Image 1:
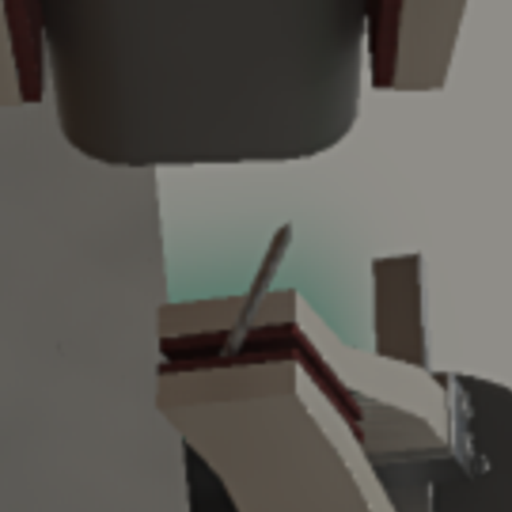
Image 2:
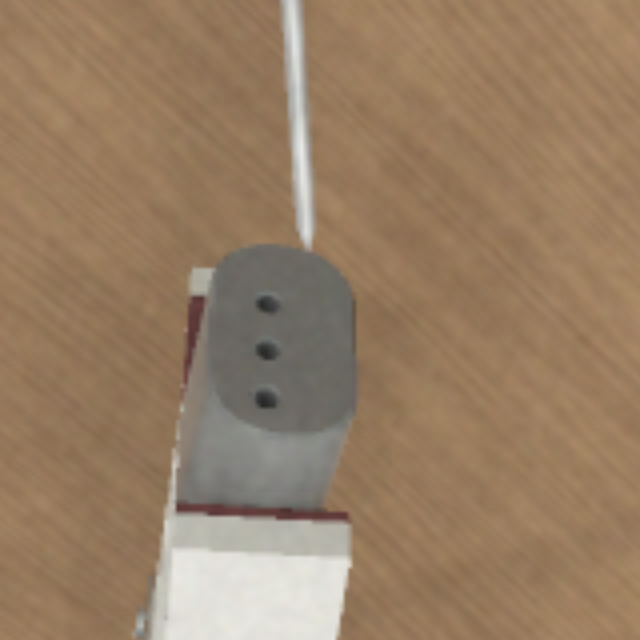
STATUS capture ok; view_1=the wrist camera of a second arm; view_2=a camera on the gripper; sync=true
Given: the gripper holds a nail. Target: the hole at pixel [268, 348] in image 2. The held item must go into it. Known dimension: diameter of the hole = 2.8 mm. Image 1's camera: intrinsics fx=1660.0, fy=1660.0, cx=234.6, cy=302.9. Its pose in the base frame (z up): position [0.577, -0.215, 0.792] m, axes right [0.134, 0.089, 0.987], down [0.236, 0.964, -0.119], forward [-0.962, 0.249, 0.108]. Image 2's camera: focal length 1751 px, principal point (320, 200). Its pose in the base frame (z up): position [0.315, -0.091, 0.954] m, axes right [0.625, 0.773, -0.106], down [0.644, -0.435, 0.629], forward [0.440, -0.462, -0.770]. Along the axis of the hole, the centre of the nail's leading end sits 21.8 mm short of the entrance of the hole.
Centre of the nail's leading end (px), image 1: (289, 223)
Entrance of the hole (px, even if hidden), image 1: (231, 89)
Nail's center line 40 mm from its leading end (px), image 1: (230, 349)
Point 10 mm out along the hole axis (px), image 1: (232, 154)
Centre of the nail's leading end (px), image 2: (307, 249)
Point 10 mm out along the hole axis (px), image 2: (284, 286)
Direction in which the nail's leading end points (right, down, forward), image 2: [0.05, 0.84, 0.54]
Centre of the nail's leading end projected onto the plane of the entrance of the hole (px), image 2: (269, 389)
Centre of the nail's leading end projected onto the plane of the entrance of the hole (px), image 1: (291, 88)
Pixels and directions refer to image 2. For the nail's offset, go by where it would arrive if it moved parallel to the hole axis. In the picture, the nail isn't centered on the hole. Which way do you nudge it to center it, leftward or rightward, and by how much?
Leftward, 1 mm
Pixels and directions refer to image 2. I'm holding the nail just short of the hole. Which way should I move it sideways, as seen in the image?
Left.
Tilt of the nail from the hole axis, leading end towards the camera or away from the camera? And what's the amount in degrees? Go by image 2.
Towards, 7 degrees
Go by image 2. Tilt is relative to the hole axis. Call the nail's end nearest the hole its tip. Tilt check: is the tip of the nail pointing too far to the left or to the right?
right
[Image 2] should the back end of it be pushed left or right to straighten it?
right
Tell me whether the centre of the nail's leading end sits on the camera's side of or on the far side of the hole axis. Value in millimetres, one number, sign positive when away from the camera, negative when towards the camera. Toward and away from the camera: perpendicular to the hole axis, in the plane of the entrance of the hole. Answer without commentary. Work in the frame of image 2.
-6
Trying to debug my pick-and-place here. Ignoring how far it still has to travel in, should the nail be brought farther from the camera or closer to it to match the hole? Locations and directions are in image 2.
Farther
